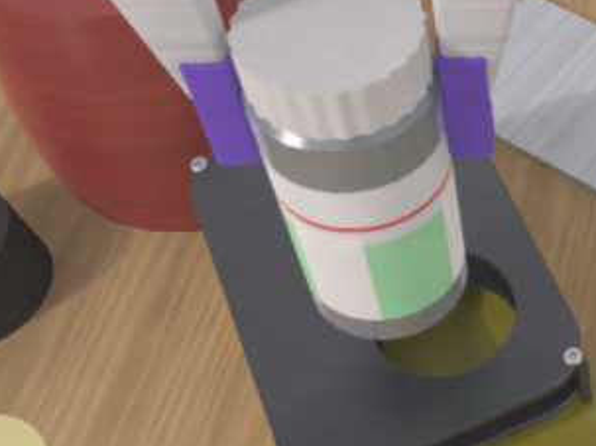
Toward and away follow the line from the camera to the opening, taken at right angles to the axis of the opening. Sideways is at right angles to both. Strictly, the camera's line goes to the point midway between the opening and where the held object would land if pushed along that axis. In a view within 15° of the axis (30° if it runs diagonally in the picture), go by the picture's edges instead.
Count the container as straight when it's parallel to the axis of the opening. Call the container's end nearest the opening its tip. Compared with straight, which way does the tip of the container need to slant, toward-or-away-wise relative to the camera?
Away from the camera
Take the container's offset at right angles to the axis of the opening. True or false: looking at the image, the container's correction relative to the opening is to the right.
True
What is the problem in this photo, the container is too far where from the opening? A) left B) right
A
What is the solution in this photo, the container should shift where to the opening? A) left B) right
B
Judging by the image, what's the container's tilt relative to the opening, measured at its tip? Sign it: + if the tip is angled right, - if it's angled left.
-4°
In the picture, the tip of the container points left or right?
left
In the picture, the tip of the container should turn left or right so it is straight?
right
